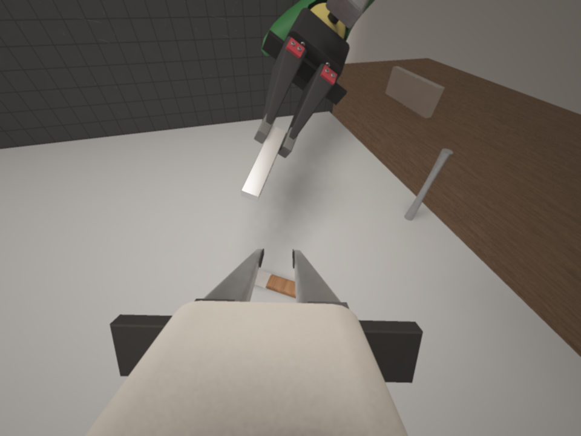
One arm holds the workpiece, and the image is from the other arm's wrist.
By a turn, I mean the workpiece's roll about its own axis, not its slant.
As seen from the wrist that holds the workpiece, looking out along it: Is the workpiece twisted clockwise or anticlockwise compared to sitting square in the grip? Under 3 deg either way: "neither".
clockwise

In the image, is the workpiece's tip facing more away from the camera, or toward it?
toward
